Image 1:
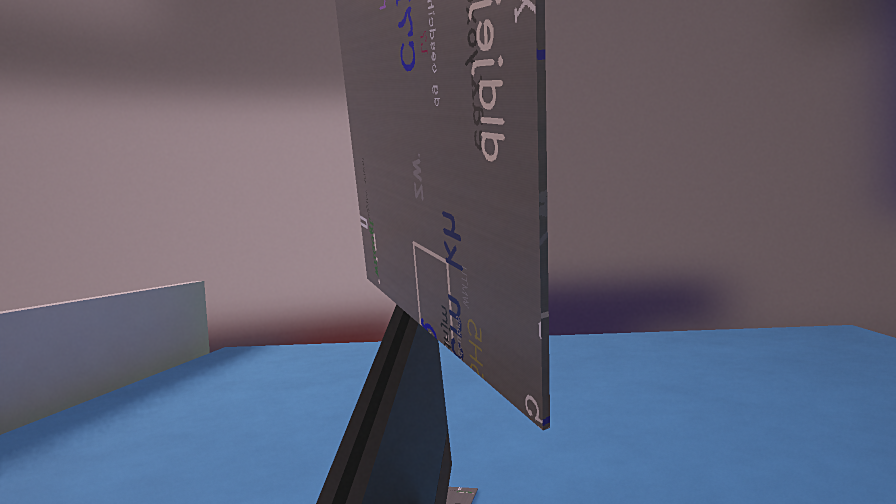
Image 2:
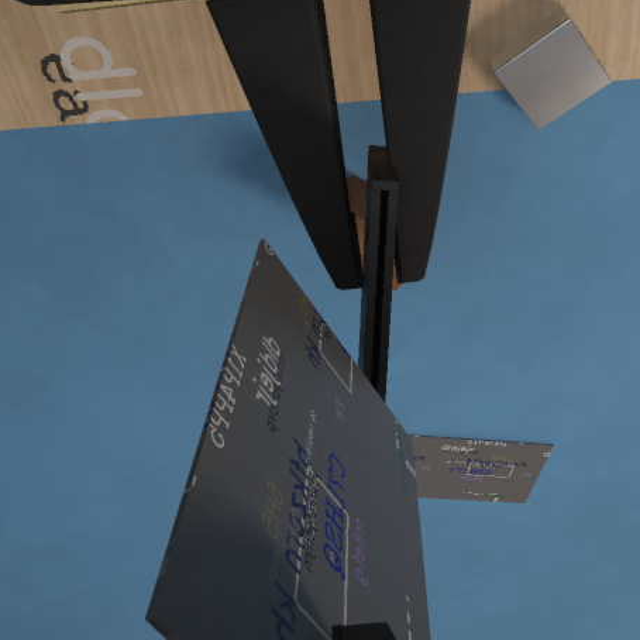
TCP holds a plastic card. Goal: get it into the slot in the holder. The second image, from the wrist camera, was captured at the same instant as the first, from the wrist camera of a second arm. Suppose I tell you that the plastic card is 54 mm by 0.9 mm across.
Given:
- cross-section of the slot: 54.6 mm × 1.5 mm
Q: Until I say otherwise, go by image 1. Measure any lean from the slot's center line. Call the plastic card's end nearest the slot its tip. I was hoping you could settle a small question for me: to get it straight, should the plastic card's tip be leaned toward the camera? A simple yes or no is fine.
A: No

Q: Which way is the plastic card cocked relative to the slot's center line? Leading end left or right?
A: Left

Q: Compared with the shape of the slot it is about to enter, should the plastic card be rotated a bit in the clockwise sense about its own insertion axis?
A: Yes

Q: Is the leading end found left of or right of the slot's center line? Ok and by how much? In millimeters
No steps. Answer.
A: Right, 7.7 mm

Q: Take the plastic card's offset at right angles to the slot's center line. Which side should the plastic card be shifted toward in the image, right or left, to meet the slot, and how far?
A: Left, 7.7 mm

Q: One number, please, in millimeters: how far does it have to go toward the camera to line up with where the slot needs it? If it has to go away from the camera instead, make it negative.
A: +1.2 mm

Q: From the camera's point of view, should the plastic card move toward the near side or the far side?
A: Toward the near side.
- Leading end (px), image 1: (432, 333)
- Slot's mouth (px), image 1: (383, 378)
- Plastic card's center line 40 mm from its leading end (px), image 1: (408, 31)
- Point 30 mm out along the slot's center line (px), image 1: (350, 176)
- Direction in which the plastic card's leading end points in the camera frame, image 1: [0.06, 0.95, 0.30]
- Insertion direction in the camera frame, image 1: [0.09, 0.90, 0.42]
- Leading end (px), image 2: (341, 346)
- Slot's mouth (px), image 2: (377, 322)
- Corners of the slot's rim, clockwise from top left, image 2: (380, 193), (388, 194), (374, 439), (367, 439)
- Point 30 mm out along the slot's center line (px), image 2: (382, 387)
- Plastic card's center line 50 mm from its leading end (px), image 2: (332, 526)
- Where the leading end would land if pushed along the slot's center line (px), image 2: (342, 336)
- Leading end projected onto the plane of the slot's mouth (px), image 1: (436, 365)

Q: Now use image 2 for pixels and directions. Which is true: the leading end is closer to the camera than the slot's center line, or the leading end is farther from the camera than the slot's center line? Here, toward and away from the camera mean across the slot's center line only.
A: Farther

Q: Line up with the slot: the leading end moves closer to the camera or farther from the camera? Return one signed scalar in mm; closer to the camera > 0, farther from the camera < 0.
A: 2.8

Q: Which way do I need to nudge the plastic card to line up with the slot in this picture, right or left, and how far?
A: Right, 7.3 mm

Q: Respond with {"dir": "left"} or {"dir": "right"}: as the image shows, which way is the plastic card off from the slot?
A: {"dir": "left"}
